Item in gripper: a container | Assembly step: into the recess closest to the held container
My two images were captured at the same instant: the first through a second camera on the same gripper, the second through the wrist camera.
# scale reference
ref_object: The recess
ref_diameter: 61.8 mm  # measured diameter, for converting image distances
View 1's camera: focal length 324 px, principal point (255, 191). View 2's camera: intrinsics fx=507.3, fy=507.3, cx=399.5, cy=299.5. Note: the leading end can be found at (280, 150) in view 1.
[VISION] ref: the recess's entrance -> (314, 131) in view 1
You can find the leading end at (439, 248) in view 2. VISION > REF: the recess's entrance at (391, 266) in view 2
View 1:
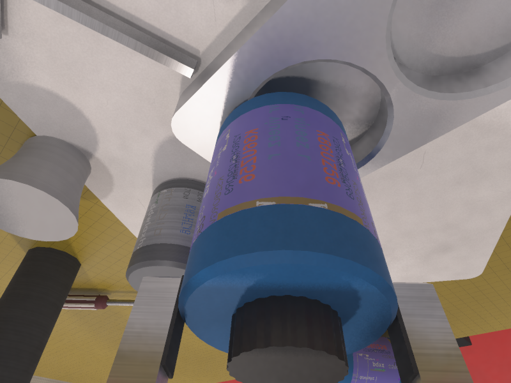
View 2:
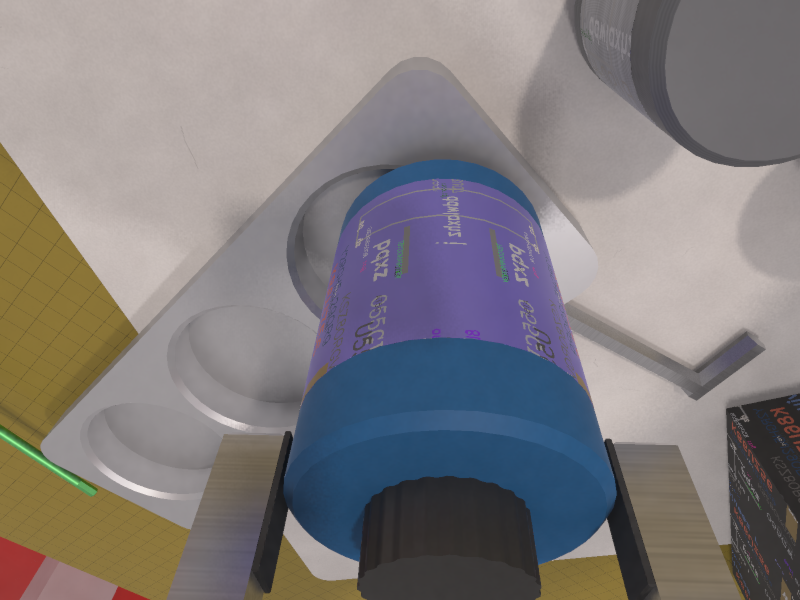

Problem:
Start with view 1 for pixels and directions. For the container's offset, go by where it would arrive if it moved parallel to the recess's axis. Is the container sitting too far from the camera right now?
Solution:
Yes
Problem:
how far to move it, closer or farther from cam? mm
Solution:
closer, 7 mm
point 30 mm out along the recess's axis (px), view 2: (385, 326)
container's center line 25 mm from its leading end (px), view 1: (281, 187)
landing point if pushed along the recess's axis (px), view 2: (439, 242)
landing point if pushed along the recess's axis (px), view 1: (280, 146)
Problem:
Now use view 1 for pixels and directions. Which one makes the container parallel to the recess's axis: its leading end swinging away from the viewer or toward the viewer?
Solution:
toward
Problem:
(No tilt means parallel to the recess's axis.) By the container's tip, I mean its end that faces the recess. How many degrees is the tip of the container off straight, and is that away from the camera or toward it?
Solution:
6.4°, away from the camera
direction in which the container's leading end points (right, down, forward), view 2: [0.04, -0.67, 0.74]
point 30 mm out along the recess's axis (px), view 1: (321, 181)
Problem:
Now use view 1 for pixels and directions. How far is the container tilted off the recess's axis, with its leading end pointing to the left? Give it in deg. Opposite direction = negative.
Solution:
0.9
